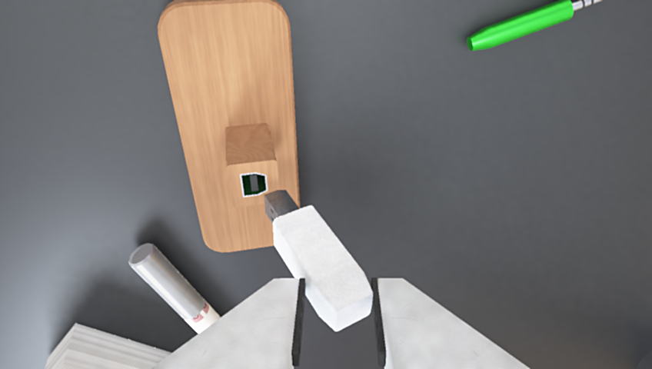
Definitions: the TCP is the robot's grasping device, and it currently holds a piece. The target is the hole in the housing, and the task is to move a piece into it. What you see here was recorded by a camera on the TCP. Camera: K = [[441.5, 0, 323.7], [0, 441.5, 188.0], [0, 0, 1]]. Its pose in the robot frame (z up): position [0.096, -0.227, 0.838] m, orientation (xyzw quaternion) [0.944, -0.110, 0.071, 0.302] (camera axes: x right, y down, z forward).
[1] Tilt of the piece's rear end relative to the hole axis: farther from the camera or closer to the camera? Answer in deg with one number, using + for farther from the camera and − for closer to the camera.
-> 10
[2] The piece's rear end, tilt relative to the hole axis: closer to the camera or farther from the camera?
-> Farther
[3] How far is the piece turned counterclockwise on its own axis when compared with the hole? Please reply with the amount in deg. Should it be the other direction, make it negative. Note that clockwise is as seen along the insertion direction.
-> 0
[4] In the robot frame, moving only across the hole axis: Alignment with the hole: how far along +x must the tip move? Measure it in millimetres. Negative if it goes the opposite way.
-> -6
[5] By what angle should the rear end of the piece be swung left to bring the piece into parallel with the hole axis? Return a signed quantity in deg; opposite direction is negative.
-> 18
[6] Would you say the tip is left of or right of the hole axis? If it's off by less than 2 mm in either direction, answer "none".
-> Right
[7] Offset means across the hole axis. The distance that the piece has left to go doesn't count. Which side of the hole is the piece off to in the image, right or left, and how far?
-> Right, 6 mm
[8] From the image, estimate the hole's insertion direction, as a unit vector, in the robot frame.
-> [0.00, 0.00, -1.00]
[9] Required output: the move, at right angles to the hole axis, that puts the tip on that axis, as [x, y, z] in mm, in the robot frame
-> [-5.6, 0.9, 0.0]
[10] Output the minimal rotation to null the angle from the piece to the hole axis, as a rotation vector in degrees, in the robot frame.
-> [-12, -17, 0]
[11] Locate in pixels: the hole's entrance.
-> [254, 184]
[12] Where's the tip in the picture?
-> [275, 199]
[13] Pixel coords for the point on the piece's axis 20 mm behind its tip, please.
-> [305, 243]
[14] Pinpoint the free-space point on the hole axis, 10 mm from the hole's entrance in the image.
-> [256, 202]
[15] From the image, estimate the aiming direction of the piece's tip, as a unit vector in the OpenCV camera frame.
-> [-0.50, -0.61, 0.62]
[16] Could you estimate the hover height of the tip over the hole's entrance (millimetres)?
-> 10
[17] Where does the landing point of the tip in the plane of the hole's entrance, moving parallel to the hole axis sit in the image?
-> [271, 182]
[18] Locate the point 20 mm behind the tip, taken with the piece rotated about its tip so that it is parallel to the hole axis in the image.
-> [283, 241]
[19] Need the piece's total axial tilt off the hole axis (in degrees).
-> 21
